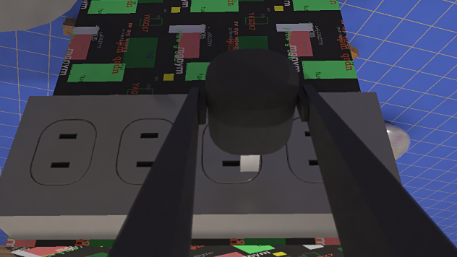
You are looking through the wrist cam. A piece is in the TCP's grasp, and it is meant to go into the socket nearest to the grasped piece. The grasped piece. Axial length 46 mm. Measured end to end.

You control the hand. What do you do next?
Swing the piece's back end 2° towards the camera, pivoting on its tip. Shift the piece 6.3 mm left and 9.3 mm away from the camera. Then slide it straight in.
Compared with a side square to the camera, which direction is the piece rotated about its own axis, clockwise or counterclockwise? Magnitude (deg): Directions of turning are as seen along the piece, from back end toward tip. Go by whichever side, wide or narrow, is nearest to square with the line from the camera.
Counterclockwise, 6°
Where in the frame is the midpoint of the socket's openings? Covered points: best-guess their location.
(231, 148)
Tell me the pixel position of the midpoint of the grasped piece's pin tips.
(248, 153)
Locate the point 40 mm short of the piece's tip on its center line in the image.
(251, 83)
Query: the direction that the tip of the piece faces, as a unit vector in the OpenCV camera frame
[0.01, 0.69, 0.72]
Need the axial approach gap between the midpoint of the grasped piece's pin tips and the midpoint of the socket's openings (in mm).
13.6 mm
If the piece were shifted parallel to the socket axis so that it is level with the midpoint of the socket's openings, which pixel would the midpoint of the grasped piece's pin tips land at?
(247, 170)
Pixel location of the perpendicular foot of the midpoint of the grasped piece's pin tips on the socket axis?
(231, 130)
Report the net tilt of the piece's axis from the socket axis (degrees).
2°
